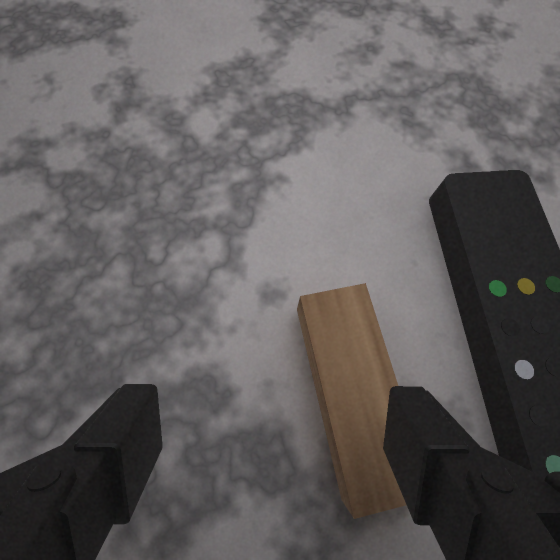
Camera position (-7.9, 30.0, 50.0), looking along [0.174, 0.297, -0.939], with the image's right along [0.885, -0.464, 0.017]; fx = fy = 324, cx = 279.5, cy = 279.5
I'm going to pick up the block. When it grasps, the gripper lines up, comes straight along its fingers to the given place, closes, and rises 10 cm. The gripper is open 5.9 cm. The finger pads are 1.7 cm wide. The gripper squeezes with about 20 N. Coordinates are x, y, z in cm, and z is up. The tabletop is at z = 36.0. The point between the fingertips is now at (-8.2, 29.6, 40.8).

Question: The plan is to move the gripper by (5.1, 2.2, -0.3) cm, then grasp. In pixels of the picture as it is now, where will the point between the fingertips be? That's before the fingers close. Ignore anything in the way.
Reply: (385, 270)

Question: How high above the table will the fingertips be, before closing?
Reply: 4.4 cm

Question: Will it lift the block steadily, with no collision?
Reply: No.

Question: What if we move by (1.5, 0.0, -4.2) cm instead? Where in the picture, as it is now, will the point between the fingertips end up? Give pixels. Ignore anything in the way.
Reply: (307, 393)
